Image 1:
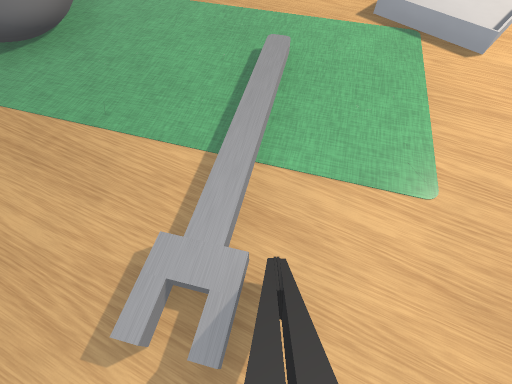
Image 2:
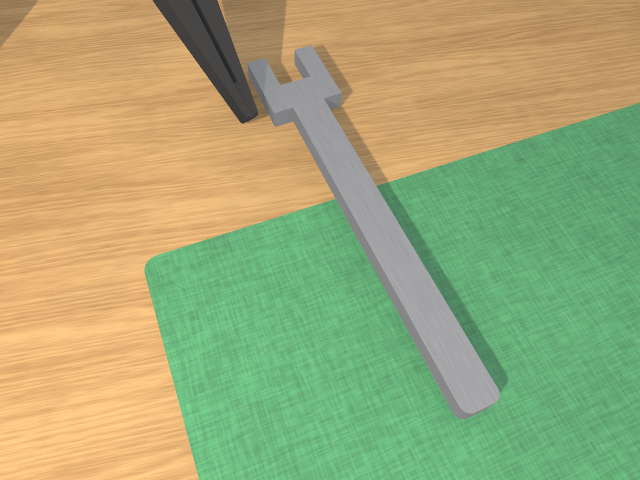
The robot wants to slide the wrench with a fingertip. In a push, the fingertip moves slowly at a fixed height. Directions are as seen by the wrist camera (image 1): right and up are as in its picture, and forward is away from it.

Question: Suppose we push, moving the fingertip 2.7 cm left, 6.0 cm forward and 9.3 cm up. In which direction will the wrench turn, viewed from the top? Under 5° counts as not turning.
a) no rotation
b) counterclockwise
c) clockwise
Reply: a
